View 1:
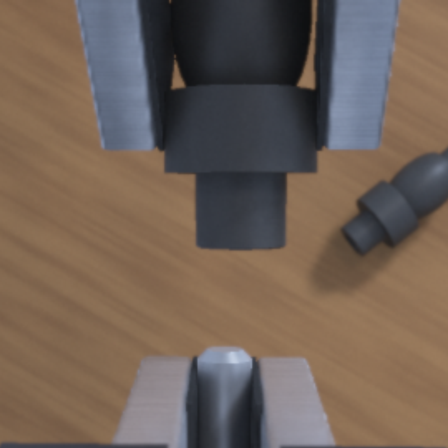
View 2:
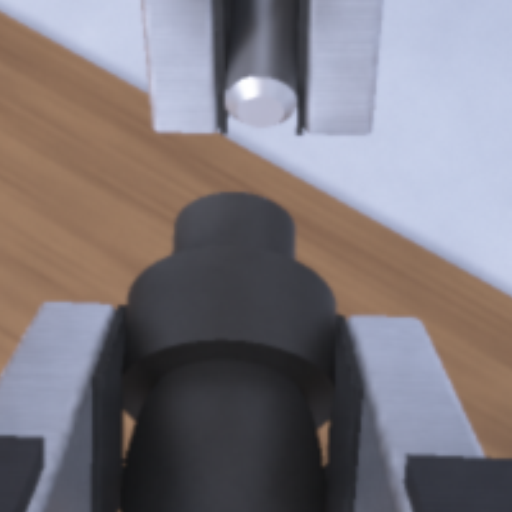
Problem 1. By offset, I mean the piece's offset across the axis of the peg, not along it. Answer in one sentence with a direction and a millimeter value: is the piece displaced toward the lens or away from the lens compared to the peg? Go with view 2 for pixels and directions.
It is displaced 2 mm away from the lens.
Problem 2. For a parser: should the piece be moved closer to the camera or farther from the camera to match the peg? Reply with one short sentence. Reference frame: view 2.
It should be moved closer to the camera.
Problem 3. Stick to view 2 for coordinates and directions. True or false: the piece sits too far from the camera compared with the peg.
True
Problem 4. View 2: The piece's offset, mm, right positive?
-2 mm
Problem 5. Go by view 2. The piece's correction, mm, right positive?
2 mm
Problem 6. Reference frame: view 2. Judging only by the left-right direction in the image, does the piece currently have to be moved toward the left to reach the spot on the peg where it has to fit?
No
